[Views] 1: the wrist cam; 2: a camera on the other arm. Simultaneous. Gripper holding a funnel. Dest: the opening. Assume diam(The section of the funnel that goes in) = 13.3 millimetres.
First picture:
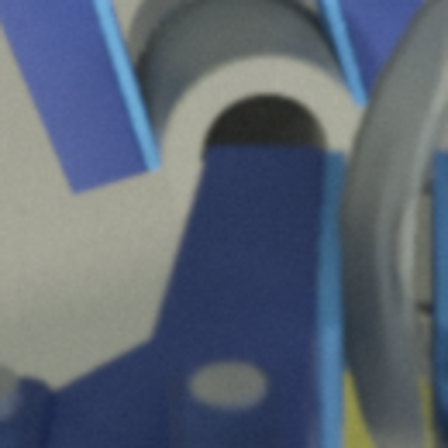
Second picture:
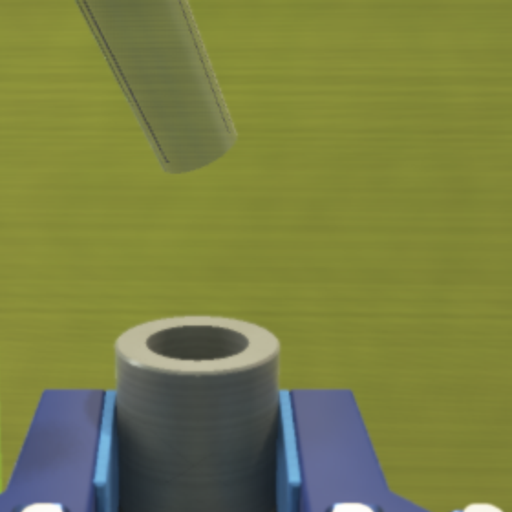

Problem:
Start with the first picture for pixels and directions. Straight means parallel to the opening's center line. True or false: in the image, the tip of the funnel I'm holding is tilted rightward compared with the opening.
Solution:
False
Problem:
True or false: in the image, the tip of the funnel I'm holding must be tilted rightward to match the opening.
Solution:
True
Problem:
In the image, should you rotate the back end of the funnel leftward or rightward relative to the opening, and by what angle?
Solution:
Leftward, 23°
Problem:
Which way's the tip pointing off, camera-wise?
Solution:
Away from the camera.
